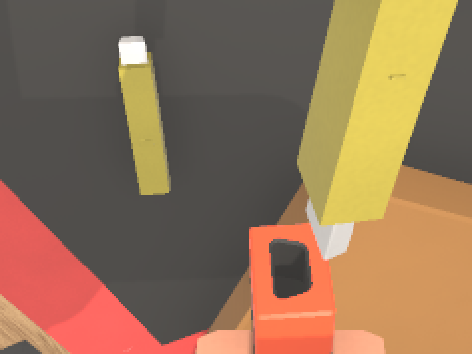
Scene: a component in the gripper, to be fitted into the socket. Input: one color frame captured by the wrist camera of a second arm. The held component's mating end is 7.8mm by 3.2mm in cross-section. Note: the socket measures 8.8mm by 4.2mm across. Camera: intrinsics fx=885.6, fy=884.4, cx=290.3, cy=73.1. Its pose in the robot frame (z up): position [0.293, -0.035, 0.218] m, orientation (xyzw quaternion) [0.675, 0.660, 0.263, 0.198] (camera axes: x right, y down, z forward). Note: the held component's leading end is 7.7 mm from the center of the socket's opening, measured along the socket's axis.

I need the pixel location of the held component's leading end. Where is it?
(326, 233)

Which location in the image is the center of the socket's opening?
(290, 267)

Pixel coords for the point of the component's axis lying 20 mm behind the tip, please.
(360, 112)

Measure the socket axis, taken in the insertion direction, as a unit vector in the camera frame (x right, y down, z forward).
[-0.01, 0.76, 0.65]

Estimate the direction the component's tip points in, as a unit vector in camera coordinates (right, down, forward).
[-0.16, 0.75, 0.64]

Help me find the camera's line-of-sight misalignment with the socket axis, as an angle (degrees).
37

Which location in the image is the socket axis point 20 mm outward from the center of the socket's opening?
(292, 156)

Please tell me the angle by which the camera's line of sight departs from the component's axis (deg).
41

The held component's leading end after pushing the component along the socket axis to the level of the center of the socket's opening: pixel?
(323, 272)

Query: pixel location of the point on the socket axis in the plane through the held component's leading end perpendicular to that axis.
(291, 227)

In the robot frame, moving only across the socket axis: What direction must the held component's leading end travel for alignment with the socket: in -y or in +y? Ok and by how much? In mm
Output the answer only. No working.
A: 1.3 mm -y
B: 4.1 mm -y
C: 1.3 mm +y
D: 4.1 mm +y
B

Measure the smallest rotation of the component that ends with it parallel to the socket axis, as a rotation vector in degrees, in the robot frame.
[0, -1, 8]

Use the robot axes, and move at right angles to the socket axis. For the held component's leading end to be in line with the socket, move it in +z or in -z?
-z

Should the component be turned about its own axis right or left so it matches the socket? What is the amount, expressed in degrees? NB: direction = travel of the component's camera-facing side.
11° left

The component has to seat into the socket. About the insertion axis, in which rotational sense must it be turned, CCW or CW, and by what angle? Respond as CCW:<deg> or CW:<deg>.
CW:11

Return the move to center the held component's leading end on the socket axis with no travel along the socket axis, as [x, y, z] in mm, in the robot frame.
[0.0, -4.1, -1.2]

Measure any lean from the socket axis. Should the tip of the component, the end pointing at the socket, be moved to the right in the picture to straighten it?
Yes

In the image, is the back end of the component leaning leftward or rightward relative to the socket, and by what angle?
Rightward, 8°

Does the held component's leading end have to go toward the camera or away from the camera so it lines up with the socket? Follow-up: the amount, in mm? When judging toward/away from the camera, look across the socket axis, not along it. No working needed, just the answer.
0.6 mm away

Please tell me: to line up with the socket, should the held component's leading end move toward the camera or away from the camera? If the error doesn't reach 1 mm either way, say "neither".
neither
